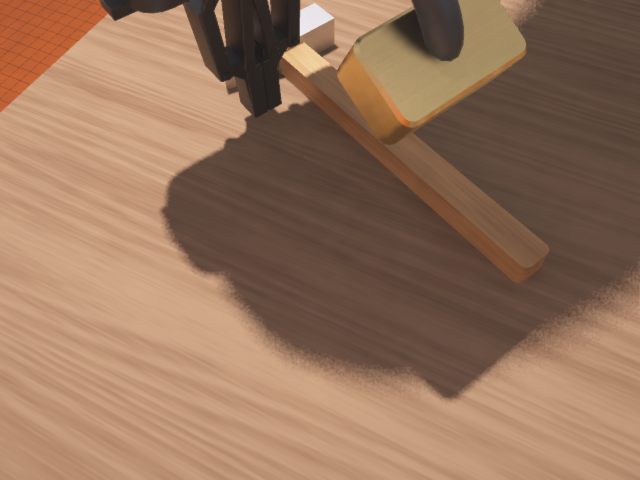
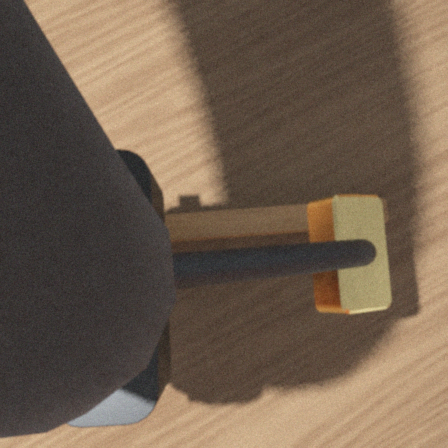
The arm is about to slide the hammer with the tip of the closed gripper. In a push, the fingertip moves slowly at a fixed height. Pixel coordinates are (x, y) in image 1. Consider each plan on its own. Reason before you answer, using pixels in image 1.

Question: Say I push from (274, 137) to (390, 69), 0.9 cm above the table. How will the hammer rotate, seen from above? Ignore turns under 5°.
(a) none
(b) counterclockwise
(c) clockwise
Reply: Center of mass: (300, 57)
Looking along the push, its line passes 4.6 cm right of the center of mass.
Pushing on the right turns it counterclockwise.
Answer: b

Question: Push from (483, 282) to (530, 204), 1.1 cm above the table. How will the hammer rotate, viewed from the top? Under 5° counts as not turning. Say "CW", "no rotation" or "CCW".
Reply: Center of mass: (300, 57)
Looking along the push, its line passes 17.3 cm right of the center of mass.
Pushing on the right turns it counterclockwise.
Answer: CCW

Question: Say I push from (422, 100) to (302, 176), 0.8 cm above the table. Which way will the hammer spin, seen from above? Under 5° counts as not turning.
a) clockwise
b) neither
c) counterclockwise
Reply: Center of mass: (300, 57)
Looking along the push, its line passes 7.9 cm left of the center of mass.
Pushing on the left turns it clockwise.
Answer: a

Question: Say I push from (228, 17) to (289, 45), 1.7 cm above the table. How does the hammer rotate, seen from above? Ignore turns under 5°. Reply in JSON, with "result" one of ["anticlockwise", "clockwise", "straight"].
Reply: Center of mass: (300, 57)
The line of the push goes through the center of mass.
That leaves almost no lever to turn it.
Answer: {"result": "straight"}

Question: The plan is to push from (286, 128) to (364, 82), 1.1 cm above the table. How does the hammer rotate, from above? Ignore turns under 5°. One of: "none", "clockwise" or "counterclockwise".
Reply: Center of mass: (300, 57)
Looking along the push, its line passes 4.6 cm right of the center of mass.
Pushing on the right turns it counterclockwise.
Answer: counterclockwise
